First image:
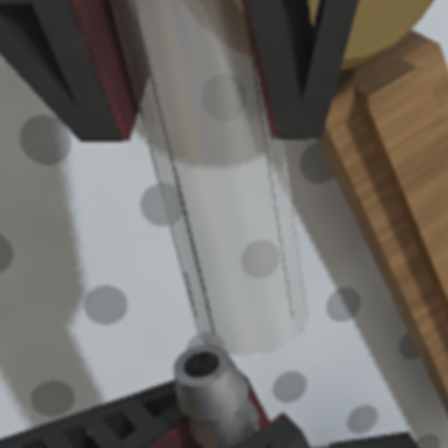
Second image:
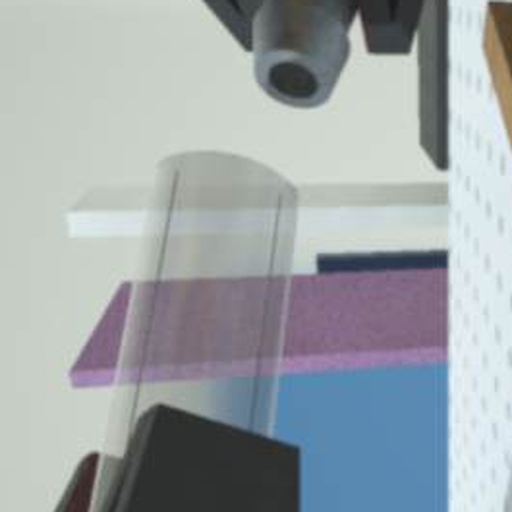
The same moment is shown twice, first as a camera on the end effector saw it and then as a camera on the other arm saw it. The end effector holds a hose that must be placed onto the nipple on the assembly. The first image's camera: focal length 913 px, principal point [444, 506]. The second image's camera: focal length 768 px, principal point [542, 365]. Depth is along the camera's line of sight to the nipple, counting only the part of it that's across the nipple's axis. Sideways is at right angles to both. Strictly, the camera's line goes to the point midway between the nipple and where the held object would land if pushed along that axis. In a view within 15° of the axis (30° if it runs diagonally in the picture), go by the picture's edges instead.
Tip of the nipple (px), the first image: [201, 364]
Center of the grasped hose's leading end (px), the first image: [252, 319]
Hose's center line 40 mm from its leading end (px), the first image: [192, 21]
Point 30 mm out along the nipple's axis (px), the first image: [133, 196]
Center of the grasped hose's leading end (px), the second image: [229, 188]
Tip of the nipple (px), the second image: [293, 80]
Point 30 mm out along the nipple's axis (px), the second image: [243, 312]
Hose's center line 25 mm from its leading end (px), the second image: [197, 395]
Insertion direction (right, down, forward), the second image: [0.02, -0.90, 0.43]
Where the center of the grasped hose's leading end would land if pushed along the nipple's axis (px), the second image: [245, 122]
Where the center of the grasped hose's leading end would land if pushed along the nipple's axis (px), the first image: [267, 368]
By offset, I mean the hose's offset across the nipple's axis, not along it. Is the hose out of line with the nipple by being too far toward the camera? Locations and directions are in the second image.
No
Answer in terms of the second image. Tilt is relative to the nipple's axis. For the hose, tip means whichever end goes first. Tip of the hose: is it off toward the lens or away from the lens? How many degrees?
Toward the lens, 4.9°
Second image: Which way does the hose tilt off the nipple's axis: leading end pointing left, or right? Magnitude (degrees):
Left, 3.9 degrees
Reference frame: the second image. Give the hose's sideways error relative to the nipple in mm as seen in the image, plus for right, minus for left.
-4 mm
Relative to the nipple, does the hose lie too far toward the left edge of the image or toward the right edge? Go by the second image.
It lies too far toward the left edge.
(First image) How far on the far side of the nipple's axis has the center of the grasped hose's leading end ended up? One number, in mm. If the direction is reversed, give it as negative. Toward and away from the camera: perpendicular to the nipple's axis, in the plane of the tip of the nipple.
-5
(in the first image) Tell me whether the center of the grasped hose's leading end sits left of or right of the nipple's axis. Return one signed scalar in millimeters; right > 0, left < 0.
9
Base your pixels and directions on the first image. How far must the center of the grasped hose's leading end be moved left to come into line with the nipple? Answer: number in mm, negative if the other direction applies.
9
